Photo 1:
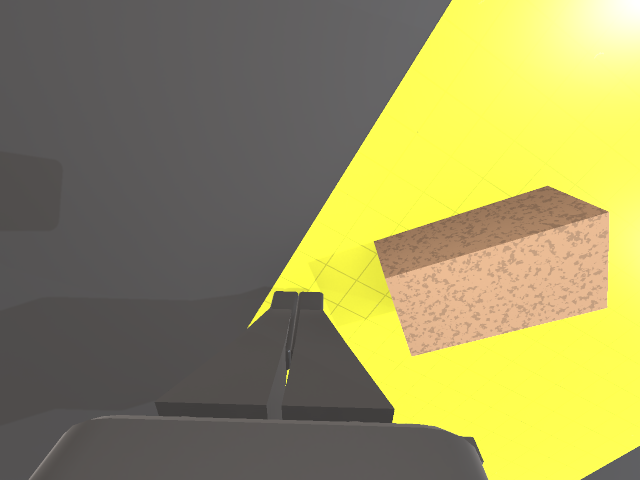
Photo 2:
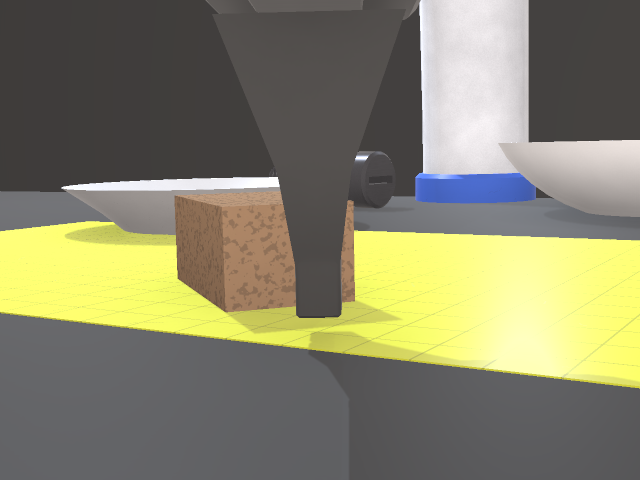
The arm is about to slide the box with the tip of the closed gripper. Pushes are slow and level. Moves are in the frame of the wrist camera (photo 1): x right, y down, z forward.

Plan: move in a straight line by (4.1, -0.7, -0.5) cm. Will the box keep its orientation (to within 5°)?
Yes

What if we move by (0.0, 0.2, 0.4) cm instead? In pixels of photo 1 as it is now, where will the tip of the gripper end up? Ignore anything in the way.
(299, 302)

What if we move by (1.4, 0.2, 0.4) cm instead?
(331, 302)
